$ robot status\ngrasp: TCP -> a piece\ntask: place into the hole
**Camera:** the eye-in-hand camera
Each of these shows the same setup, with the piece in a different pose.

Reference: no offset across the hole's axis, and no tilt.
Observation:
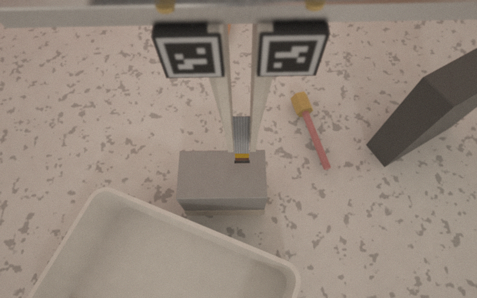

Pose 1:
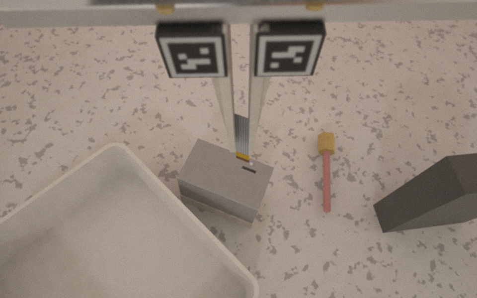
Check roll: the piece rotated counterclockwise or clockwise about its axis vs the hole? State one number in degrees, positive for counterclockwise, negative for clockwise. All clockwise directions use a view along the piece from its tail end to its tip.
-2

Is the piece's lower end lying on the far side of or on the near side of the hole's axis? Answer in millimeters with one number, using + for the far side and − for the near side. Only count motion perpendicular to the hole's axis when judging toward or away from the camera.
0

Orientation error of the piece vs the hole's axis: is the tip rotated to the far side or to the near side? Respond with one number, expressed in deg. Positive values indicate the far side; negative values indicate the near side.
5
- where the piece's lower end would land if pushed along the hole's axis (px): [241, 167]
